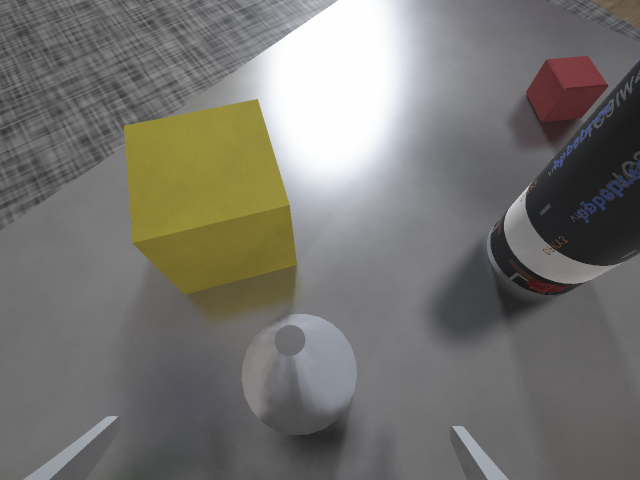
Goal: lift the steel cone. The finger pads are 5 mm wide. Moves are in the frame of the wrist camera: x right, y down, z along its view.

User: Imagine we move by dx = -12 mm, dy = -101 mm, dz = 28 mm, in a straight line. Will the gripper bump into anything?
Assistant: No
